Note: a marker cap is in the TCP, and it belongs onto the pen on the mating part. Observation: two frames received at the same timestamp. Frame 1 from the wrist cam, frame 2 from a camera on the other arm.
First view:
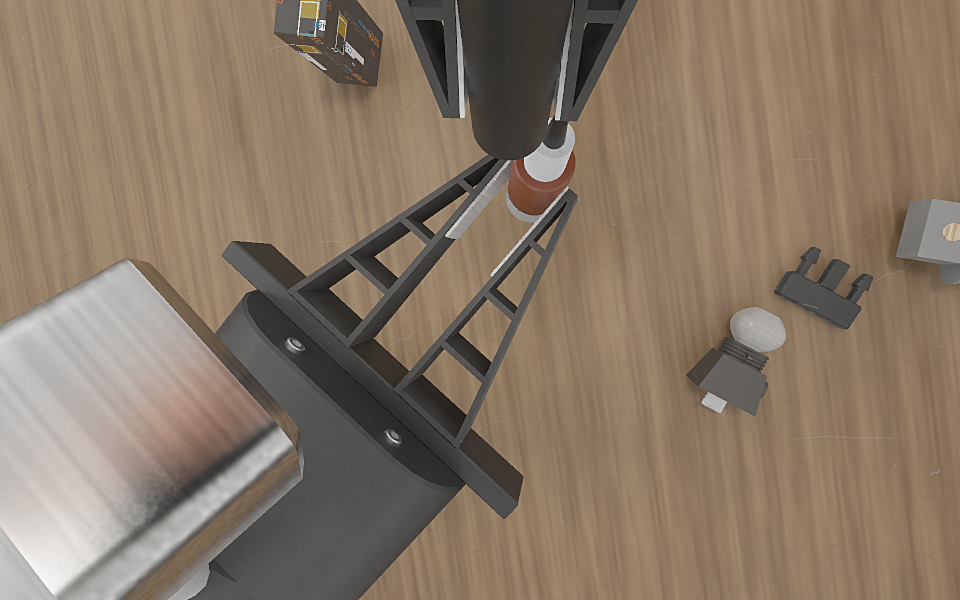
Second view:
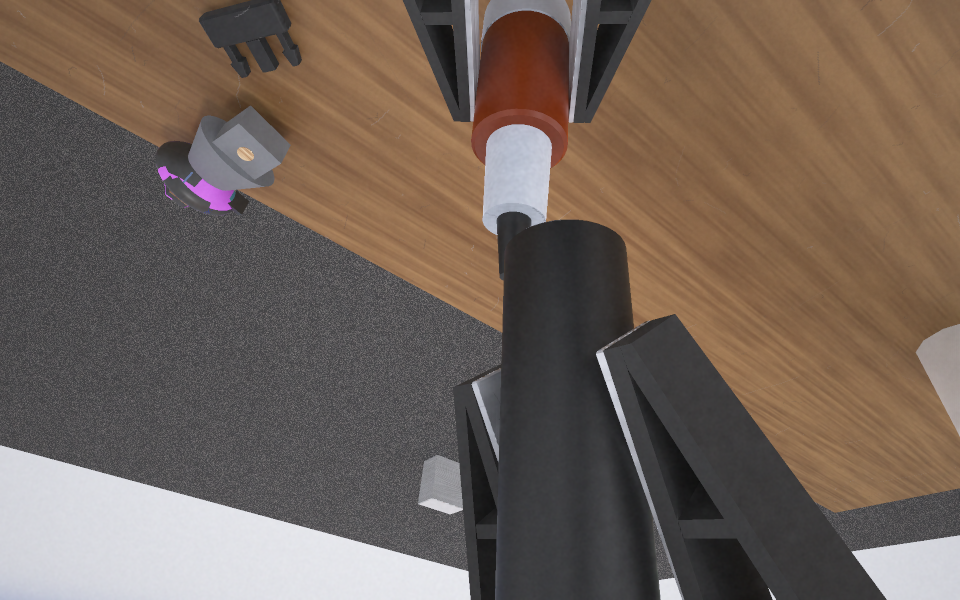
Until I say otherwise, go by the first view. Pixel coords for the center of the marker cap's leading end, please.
x=509, y=124
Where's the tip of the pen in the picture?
x=560, y=119
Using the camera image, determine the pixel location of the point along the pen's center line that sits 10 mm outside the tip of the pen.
x=570, y=94
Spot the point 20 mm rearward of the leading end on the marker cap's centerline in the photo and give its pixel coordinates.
x=511, y=70
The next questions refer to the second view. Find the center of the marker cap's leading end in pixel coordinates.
x=564, y=253
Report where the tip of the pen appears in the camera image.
x=510, y=277
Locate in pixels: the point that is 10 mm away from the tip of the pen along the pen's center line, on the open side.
x=506, y=345
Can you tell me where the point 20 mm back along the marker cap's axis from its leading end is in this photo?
x=569, y=413
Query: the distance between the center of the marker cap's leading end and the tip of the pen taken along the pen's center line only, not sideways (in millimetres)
0.5
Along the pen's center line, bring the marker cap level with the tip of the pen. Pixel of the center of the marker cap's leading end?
x=564, y=249
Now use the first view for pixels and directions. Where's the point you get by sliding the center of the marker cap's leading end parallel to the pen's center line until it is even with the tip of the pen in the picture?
x=509, y=126
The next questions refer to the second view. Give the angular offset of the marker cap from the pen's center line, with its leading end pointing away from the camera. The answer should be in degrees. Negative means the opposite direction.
+2
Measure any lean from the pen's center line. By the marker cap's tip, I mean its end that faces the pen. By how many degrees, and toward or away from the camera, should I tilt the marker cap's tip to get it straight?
2 degrees, toward the camera.
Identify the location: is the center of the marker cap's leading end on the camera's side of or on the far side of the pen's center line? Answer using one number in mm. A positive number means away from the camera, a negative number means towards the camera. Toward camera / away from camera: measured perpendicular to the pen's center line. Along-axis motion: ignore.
-7.8
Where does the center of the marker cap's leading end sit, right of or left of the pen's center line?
right
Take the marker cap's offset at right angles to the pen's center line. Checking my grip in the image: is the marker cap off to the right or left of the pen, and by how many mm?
Right, 6.8 mm
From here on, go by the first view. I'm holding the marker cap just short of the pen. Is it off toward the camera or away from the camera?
It's off toward the camera.
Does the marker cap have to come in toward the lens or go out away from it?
out
